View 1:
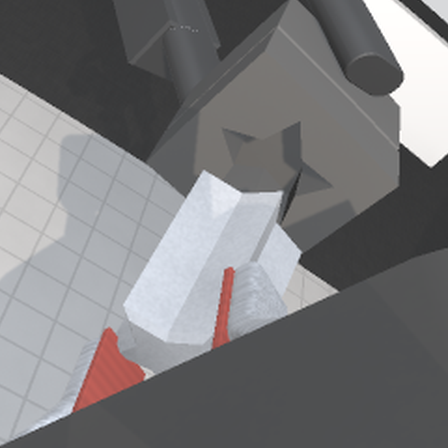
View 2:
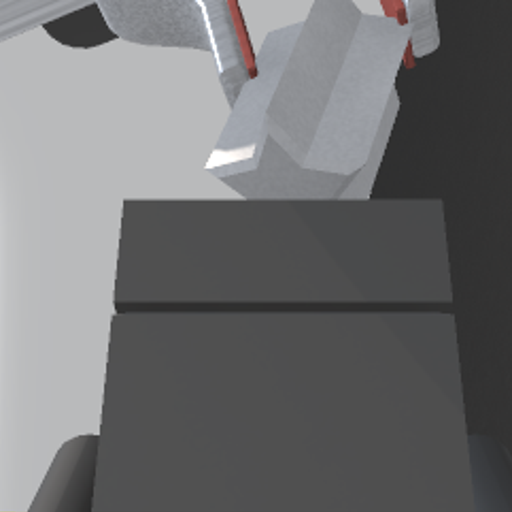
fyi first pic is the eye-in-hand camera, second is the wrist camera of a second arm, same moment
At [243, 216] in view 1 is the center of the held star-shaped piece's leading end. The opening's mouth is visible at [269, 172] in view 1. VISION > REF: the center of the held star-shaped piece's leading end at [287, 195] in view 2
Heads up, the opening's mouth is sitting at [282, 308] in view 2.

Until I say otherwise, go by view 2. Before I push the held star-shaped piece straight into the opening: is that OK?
Not yet. Tilt the held star-shaped piece's back end 16 degrees left, pivoting on its leading end. Roll it 15 degrees counterclockwise, as seen from its back end. Move the held star-shaped piece 0.7 mm left and 1.8 mm away from the camera. Then guide it straight in.
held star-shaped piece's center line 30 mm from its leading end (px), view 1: [180, 339]
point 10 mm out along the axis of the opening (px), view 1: [261, 196]
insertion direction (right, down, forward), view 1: [0.23, -0.67, 0.71]
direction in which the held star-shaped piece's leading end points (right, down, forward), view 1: [0.38, -0.78, 0.50]
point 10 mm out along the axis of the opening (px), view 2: [282, 252]
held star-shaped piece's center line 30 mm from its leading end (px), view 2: [338, 64]
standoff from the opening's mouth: 19.0 mm
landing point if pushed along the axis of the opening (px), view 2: [287, 299]
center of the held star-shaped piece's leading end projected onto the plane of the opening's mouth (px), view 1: [260, 168]
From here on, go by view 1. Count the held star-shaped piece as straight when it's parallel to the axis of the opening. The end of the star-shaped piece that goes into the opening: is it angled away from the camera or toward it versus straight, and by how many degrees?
Toward the camera, 15°
